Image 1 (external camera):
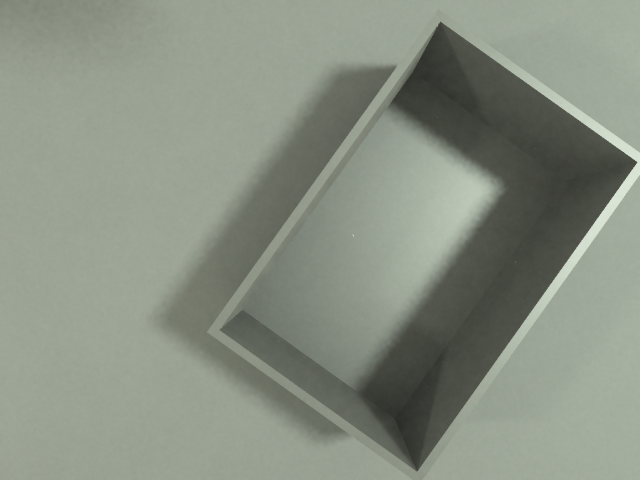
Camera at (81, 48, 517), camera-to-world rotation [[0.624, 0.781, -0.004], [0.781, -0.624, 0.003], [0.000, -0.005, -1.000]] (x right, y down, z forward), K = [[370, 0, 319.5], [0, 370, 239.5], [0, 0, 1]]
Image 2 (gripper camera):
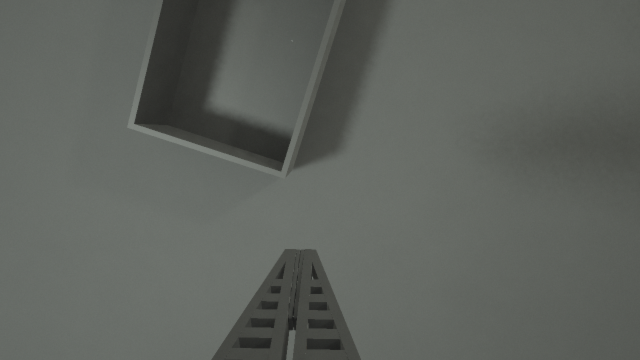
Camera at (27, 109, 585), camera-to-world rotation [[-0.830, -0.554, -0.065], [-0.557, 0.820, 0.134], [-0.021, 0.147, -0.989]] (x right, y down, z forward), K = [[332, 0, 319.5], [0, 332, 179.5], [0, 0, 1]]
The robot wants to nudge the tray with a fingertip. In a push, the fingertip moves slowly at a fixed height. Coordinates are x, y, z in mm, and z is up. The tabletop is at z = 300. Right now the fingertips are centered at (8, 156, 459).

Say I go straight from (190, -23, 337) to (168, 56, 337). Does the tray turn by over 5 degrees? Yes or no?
Yes
